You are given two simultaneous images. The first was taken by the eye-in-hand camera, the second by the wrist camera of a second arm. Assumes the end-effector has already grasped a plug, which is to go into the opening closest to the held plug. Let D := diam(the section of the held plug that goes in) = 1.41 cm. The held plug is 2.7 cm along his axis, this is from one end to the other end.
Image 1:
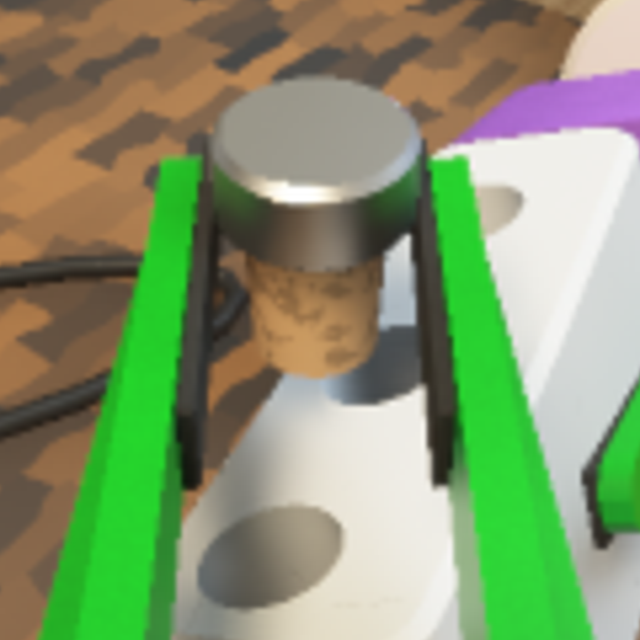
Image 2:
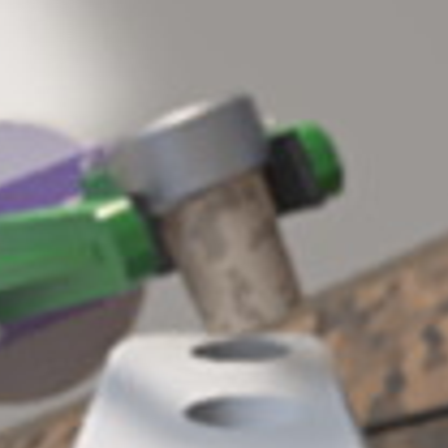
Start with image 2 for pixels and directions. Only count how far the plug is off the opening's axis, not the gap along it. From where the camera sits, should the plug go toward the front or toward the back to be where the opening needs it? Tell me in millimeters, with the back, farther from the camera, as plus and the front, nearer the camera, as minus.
-7.4 mm
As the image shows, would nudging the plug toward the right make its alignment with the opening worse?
Yes
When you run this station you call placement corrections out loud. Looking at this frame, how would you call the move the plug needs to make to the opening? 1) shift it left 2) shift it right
1
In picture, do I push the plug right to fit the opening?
No
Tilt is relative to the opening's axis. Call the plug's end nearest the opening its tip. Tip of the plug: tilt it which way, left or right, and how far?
21.2° to the left
